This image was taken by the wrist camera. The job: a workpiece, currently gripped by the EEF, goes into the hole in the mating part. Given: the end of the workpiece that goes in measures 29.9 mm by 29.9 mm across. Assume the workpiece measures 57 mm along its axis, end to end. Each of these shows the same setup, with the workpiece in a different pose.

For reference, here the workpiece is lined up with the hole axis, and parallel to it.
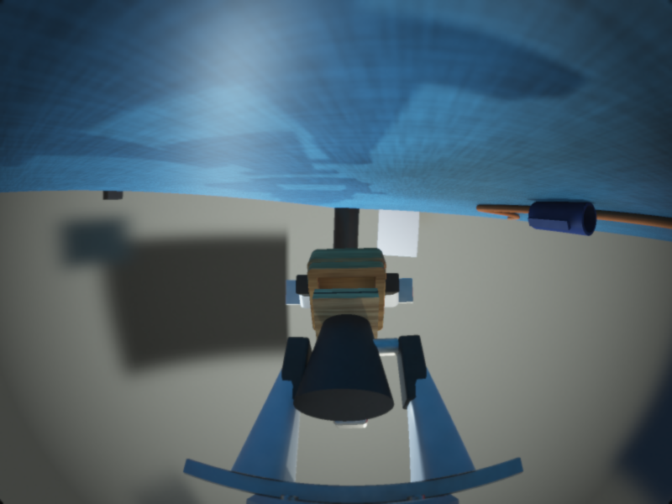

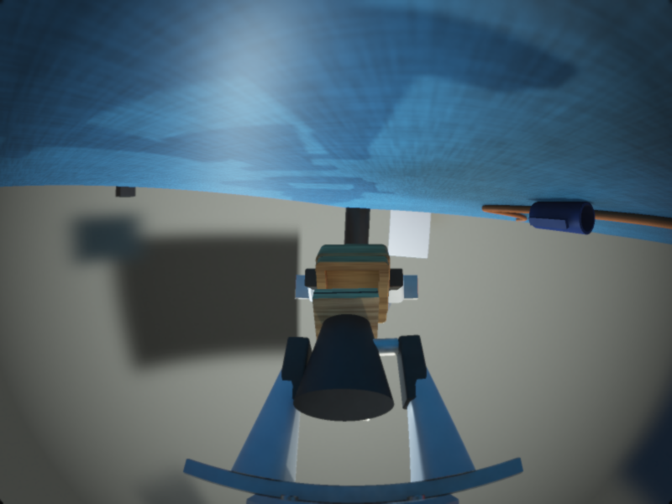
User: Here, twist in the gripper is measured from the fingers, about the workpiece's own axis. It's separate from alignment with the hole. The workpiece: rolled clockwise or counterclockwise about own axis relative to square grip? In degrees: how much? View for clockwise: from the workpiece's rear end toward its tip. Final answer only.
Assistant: 0.0°
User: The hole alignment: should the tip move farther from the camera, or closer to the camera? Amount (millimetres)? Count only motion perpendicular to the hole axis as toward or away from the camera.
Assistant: farther, 0.1 mm
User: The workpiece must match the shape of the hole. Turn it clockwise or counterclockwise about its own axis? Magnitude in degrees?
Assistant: 0.0°
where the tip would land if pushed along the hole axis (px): [348, 294]
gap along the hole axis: 19.5 mm

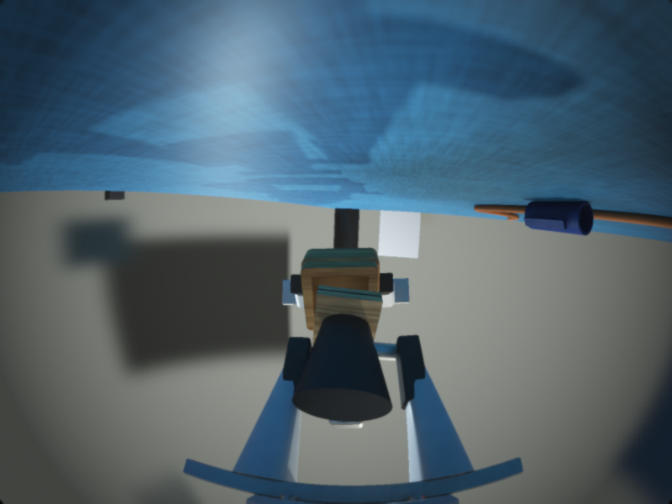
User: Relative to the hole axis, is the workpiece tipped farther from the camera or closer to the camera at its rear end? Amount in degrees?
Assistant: farther, 0.2°
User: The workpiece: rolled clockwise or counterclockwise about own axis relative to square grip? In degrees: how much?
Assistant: clockwise, 8.7°
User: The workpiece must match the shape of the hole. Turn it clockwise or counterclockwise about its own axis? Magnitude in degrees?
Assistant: counterclockwise, 8.7°
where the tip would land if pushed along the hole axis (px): [346, 302]
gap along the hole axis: 10.9 mm

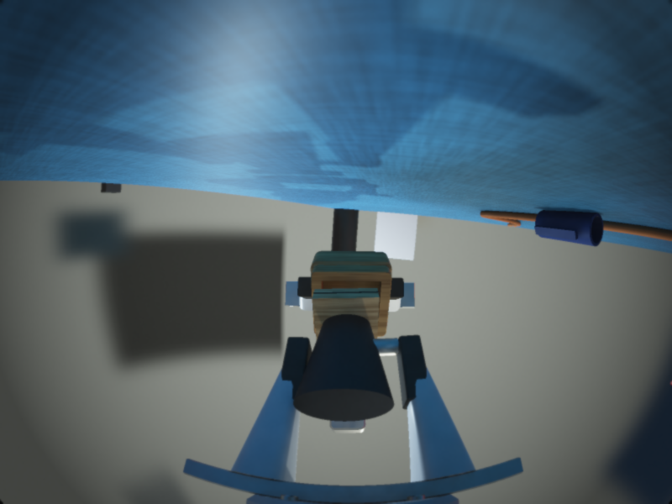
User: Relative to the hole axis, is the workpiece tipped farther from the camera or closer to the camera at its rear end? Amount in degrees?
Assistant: farther, 0.2°
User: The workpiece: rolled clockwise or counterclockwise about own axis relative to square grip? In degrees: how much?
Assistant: 0.0°
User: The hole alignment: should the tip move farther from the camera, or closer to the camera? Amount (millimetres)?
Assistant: 0.0 mm
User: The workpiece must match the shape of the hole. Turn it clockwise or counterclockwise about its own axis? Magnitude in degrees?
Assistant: clockwise, 2.0°
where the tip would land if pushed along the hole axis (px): [346, 307]
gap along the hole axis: 5.9 mm

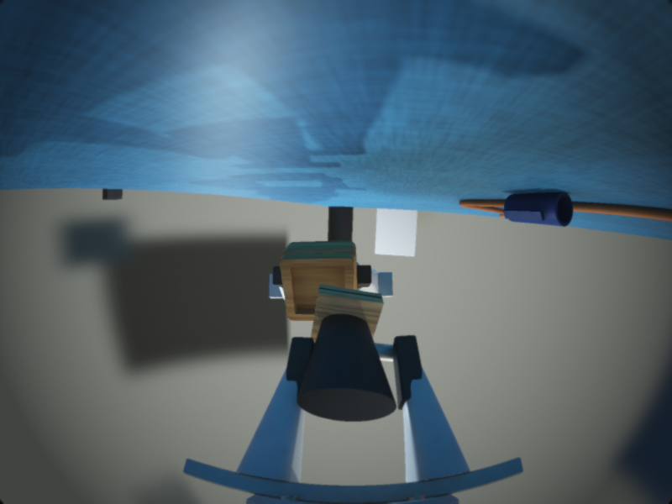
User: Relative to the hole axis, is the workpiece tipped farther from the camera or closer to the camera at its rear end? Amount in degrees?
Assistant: closer, 0.3°
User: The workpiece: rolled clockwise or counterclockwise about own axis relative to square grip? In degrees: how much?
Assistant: clockwise, 12.7°
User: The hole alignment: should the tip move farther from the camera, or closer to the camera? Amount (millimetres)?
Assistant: closer, 0.2 mm
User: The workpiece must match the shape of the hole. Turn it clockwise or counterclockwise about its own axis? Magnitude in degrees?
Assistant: counterclockwise, 12.7°
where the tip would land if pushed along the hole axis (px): [345, 296]
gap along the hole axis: 17.2 mm

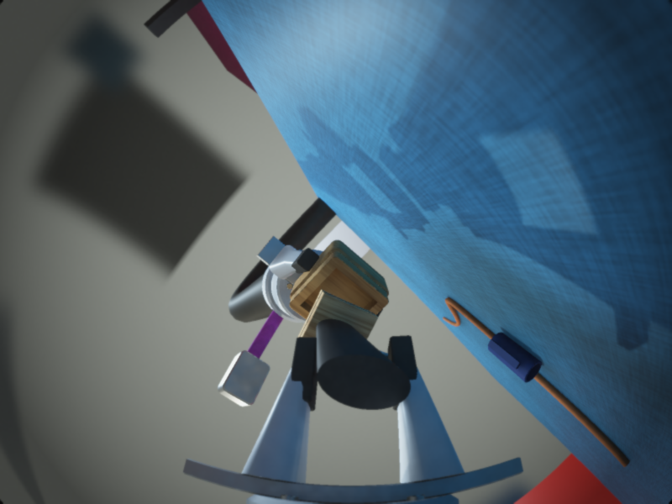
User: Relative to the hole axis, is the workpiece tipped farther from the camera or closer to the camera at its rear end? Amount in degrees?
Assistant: closer, 16.4°
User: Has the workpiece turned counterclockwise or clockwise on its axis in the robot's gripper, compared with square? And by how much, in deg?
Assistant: clockwise, 28.0°
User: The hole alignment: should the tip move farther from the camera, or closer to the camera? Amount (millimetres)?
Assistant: closer, 6.2 mm
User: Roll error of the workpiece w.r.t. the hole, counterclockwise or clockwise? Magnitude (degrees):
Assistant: counterclockwise, 13.6°
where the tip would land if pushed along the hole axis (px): [335, 313]
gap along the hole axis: 12.3 mm

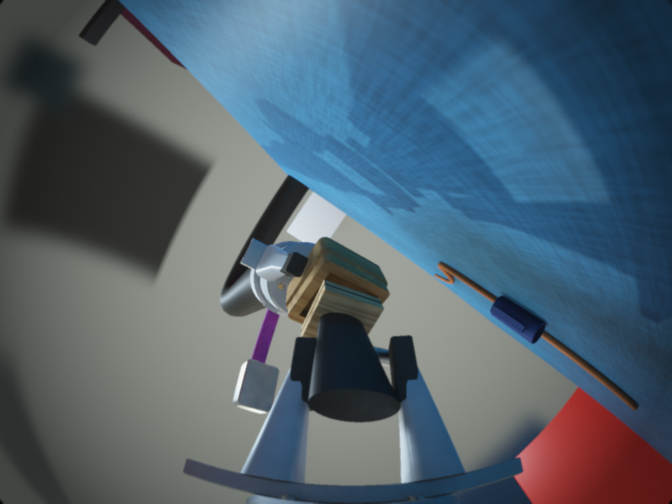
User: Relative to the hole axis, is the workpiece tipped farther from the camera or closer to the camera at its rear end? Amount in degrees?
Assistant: closer, 4.6°
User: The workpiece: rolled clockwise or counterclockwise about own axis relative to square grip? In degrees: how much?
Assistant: clockwise, 26.6°
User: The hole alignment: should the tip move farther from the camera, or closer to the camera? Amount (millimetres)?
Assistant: farther, 0.1 mm
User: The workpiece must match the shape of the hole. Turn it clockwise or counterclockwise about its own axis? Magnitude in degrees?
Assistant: clockwise, 8.8°
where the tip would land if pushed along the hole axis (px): [338, 306]
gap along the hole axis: 4.8 mm

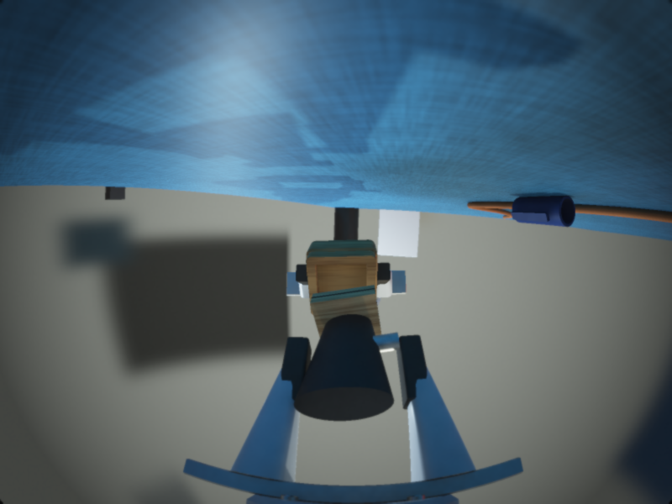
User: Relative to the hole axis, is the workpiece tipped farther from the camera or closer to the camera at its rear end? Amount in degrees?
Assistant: closer, 0.7°
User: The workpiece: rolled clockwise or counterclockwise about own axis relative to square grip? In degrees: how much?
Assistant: counterclockwise, 8.9°
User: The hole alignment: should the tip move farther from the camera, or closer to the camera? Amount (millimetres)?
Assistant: closer, 0.5 mm
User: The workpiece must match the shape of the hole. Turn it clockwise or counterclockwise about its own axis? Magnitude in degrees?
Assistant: clockwise, 8.9°
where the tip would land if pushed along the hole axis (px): [349, 289]
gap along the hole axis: 26.5 mm
